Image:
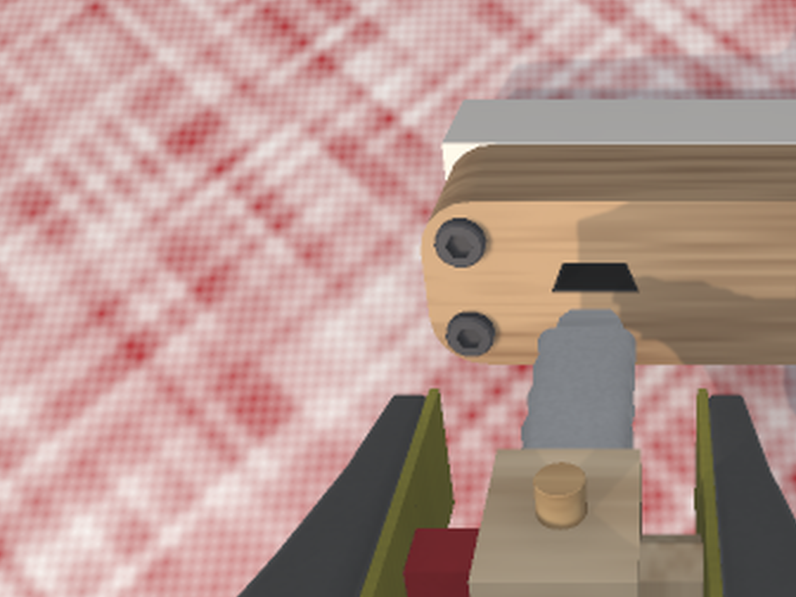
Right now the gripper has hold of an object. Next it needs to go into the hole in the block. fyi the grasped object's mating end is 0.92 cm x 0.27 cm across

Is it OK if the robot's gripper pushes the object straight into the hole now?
Yes. It's lined up and straight, so guide it straight in.

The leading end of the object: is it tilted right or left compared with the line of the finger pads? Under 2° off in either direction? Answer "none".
none
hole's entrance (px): (595, 278)
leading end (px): (591, 314)
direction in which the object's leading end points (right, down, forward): [0.00, -0.50, 0.86]
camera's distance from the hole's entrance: 13.2 cm
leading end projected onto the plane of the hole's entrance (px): (595, 278)
